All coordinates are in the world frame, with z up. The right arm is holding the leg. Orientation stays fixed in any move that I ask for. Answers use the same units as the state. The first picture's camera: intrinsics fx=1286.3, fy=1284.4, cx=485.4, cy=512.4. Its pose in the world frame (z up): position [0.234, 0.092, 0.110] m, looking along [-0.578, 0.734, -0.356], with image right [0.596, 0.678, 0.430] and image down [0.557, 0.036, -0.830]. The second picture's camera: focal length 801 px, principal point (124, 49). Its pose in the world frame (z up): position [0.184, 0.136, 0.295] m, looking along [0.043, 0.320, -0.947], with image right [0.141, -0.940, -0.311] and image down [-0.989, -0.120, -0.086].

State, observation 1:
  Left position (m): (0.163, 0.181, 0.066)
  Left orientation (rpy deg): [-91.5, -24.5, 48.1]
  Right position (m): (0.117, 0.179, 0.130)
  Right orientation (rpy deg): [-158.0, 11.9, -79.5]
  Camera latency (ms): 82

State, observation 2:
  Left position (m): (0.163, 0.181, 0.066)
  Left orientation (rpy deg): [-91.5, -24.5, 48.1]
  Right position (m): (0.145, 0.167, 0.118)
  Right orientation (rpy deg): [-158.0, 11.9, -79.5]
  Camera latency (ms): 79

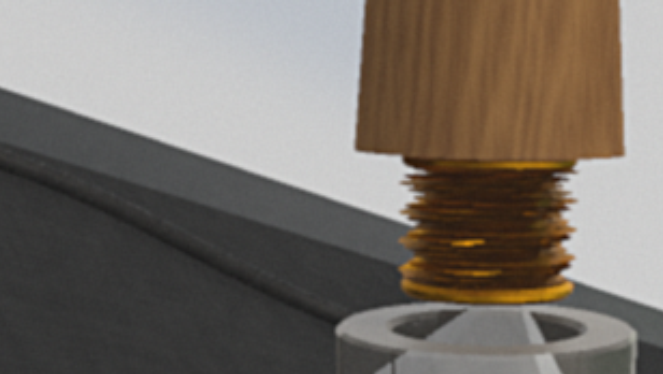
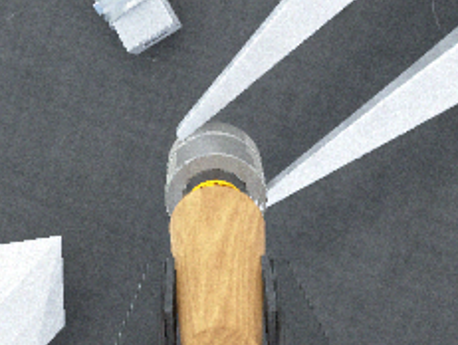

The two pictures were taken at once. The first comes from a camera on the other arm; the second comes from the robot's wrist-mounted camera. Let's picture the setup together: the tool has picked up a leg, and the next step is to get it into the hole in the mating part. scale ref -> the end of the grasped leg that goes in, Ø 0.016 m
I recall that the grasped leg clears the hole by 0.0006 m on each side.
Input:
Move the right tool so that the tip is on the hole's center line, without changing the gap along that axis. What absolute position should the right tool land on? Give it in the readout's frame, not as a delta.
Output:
(0.145, 0.167, 0.118)
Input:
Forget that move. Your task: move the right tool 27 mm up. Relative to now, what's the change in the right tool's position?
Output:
(0.000, 0.000, 0.027)
